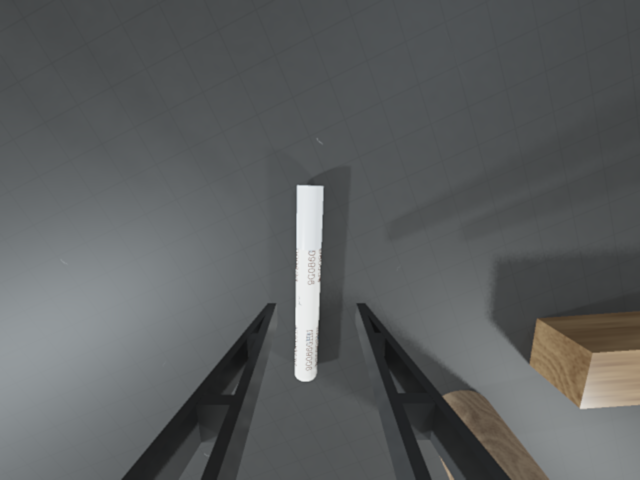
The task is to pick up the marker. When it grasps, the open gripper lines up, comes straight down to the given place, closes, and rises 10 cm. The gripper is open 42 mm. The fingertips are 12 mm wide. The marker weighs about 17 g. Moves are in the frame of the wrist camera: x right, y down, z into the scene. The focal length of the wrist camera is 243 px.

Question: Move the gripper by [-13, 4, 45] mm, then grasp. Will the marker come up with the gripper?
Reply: Yes.
